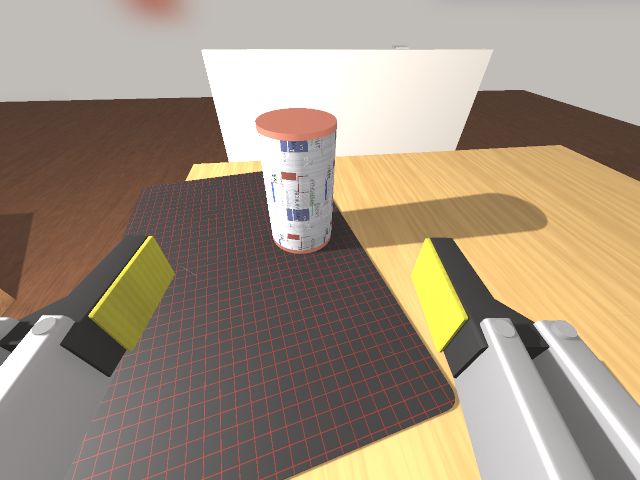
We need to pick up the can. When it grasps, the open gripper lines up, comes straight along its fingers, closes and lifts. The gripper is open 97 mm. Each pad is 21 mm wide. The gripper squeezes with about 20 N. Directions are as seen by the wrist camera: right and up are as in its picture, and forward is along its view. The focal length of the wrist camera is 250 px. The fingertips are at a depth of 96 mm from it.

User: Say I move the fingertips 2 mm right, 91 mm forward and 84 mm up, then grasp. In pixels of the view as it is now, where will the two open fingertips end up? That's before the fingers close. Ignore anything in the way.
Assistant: [242, 135] and [372, 136]

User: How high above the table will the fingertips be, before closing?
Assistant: 118 mm

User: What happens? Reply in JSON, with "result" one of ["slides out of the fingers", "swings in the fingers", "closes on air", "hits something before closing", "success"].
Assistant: {"result": "slides out of the fingers"}

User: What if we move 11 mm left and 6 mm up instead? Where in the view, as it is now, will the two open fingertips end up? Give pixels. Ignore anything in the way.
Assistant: [136, 239] and [389, 241]

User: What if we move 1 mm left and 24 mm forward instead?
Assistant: [193, 252] and [395, 254]

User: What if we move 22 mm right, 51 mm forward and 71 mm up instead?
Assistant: [256, 130] and [420, 131]
